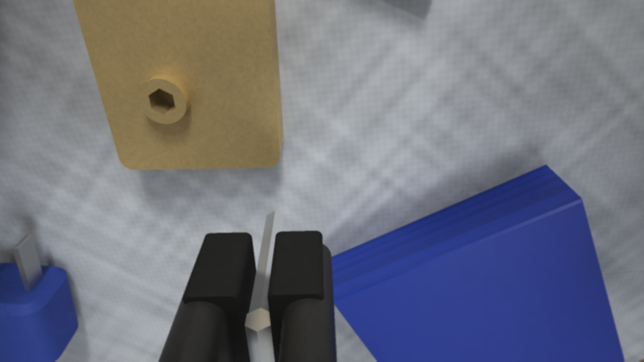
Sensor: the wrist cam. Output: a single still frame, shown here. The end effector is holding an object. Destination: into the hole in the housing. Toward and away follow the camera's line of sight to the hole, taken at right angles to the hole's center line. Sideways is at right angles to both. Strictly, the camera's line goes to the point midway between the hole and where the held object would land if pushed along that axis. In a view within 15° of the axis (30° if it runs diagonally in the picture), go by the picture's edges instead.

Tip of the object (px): x=276, y=218
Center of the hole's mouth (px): x=162, y=101
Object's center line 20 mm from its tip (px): x=268, y=273
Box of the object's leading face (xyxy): [266, 210, 285, 226]
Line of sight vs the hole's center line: 28°
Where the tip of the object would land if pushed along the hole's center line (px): x=276, y=218
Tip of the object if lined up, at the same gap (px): x=161, y=102
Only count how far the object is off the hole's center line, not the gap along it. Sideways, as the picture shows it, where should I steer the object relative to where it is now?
Further left
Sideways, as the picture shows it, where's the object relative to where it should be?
Too far right
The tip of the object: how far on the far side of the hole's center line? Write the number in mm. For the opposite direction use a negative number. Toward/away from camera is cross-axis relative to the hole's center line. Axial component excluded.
+18.2
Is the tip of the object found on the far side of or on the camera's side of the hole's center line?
Far side
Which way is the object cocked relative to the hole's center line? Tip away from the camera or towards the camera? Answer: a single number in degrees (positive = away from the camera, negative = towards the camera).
0
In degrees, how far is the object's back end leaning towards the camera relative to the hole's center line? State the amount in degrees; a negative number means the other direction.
0
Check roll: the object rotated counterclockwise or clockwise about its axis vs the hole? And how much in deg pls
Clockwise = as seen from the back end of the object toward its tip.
0°
